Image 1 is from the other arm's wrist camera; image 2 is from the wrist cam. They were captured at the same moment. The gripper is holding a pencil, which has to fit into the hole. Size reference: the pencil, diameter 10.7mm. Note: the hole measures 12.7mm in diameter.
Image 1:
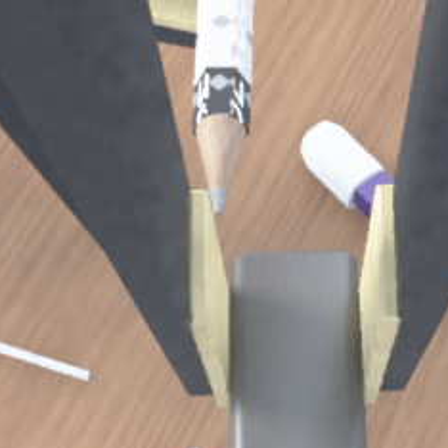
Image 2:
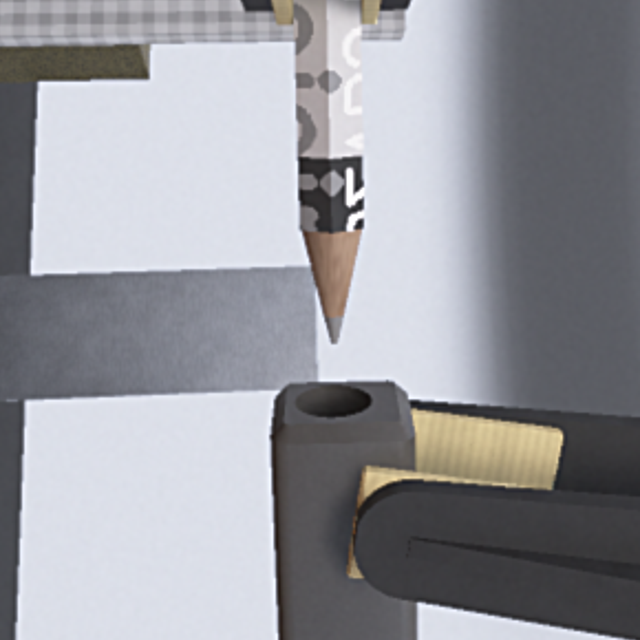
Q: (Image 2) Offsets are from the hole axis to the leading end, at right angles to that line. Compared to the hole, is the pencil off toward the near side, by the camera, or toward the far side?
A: Toward the near side, 13.4 mm.

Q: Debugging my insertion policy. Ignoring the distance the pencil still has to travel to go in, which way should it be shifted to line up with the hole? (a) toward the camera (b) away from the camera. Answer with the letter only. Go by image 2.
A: b

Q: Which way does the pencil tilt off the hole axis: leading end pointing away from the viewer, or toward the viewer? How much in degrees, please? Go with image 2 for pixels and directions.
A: 1 deg toward

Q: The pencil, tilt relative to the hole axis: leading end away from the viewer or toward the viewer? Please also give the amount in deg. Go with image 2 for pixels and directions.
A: 1 deg toward

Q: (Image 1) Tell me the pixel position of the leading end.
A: [218, 214]

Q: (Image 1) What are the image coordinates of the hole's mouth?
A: [294, 286]

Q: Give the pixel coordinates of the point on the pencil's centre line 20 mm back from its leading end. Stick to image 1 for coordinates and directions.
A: [221, 122]

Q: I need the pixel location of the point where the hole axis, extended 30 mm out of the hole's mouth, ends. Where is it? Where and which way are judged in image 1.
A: [291, 144]

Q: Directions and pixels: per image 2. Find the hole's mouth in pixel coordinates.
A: [333, 400]

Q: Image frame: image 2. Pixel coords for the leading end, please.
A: [334, 342]

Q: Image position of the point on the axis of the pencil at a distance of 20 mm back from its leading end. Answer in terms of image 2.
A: [331, 209]

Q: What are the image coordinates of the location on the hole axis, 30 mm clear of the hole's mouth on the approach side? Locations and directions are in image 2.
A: [328, 222]

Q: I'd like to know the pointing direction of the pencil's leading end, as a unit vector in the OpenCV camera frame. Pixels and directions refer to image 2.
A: [0.02, 0.99, 0.14]

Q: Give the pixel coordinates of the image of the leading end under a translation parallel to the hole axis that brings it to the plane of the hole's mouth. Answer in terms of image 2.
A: [337, 437]

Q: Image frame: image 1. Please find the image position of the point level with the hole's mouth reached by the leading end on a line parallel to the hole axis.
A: [217, 287]

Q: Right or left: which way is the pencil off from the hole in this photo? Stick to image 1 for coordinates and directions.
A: It's off to the left.
